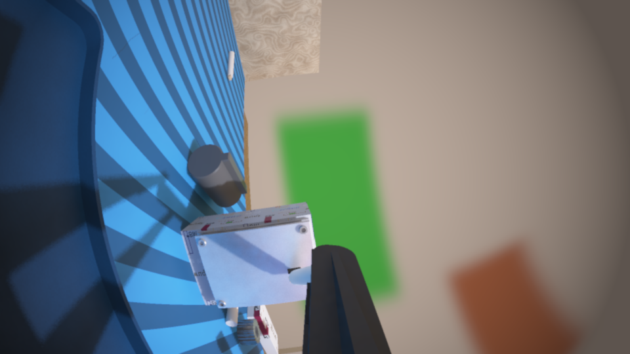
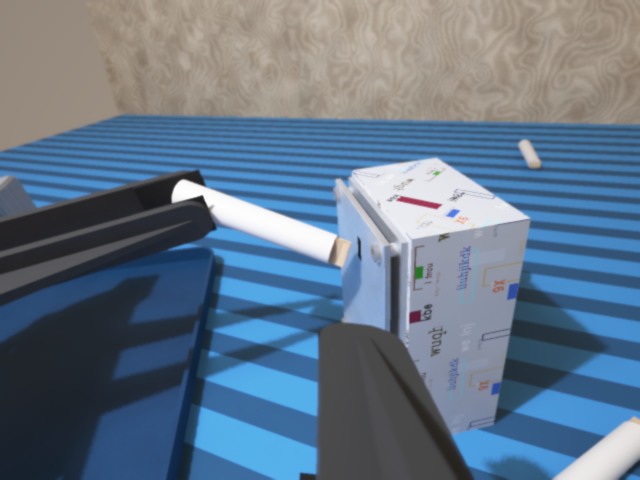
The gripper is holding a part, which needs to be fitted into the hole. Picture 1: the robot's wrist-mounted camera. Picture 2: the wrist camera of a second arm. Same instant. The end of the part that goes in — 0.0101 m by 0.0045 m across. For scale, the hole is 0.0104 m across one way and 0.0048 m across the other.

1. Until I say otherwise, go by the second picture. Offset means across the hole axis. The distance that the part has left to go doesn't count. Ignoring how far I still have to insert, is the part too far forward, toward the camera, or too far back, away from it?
It's too far forward.

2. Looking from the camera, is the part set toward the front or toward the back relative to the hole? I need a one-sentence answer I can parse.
It is set toward the front.

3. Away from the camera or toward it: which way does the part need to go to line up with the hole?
away

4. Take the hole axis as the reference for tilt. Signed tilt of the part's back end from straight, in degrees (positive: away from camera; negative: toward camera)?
+18°

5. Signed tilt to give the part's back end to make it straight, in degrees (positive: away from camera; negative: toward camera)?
-18°

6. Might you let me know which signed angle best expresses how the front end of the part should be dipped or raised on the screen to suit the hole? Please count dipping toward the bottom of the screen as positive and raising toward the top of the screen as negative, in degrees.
-30°

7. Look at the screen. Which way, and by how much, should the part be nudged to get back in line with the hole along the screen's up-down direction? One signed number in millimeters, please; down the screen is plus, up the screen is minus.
-1.7 mm
